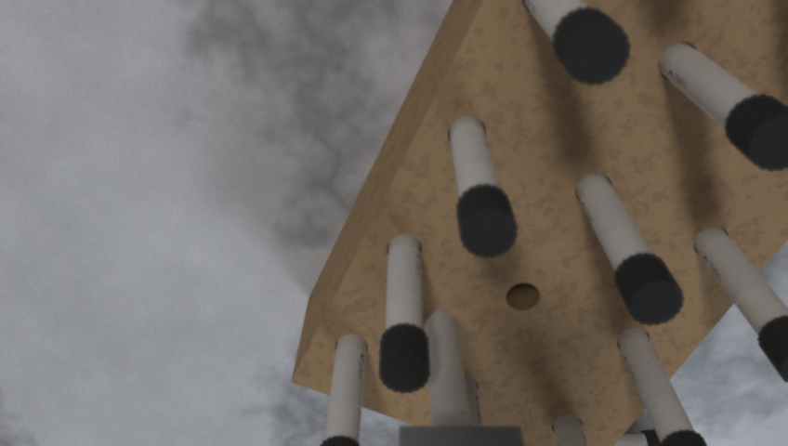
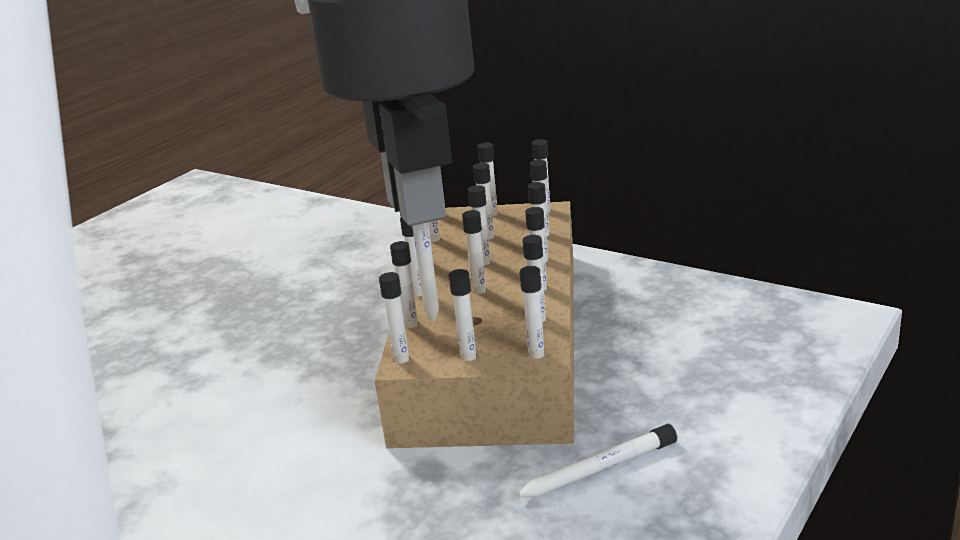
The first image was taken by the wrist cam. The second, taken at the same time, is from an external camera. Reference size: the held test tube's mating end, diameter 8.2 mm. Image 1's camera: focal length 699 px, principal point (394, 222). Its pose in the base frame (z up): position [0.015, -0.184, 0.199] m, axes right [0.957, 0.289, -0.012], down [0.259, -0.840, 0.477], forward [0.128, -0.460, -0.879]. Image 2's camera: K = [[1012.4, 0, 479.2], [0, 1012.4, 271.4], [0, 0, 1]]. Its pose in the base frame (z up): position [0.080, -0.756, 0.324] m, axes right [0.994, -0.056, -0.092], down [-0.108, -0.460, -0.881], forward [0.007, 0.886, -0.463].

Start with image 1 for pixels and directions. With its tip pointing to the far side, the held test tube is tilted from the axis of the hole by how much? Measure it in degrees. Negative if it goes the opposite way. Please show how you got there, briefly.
If it were straight, the held test tube would be seen about 36° from end-on
It's seen about 33° from end-on
Its rear end leans 36 - 33 = 3° to the near side, so its tip points to the far side
Answer: 3
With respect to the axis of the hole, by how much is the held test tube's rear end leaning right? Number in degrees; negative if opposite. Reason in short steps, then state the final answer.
Tip at (439, 311)
30 mm back along its center line: (447, 385)
If it were straight, that would be at (445, 390)
The difference has a component of 3.0 px right
At about 4.49 px/mm, that's 3.0 / 4.49 = 0.7 mm
Its rear end leans asin(0.7 / 30) = 1° that way, so its tip points left
Answer: 1
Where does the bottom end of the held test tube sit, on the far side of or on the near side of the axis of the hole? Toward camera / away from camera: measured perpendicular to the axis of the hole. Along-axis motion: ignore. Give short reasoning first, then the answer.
Image 1: tip at (439, 311), hole at (522, 296)
Image 2: tip at (433, 320), hole at (474, 321)
Let g be the gap along the axis, d the offset away from image 1's camera, and s the offset to the right in image 1
s ≈ -22.4 mm
In image 1 it looks -1.4 mm out along the axis: 0.58 g + 0.81 d + 0.08 s = -1.4
In image 2 it looks 2.7 mm out along the axis: 0.86 g - 0.45 d + 0.24 s = 2.7
Solving: g = 7.0 mm, d = -4.5 mm
Answer: near side
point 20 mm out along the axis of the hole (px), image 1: (535, 343)
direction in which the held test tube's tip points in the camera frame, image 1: [0.00, -0.43, 0.90]
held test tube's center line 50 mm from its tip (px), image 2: (421, 235)
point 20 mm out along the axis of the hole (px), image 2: (470, 289)
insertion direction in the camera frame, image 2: [0.09, 0.88, 0.46]
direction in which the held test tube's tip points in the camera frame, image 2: [0.10, 0.90, 0.41]
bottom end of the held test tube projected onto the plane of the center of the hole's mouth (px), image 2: (434, 331)
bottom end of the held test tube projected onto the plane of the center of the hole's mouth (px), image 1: (438, 296)
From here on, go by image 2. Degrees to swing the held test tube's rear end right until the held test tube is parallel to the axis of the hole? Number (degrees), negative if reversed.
0
